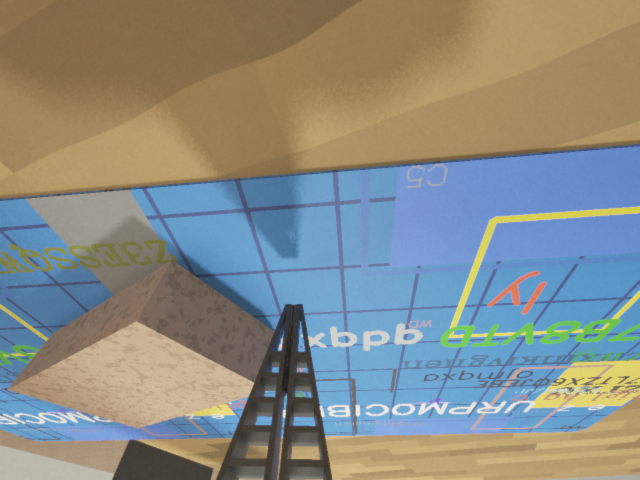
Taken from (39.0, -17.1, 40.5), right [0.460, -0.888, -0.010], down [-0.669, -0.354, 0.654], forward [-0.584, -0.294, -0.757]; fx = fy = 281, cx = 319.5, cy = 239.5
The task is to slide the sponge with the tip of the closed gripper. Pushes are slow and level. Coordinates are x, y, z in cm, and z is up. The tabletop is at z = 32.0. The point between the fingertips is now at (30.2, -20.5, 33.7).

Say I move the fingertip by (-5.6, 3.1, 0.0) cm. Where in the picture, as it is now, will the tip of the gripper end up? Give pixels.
(188, 350)

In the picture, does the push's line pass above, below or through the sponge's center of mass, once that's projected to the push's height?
Through it

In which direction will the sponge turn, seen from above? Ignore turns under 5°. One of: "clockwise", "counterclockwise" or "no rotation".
no rotation
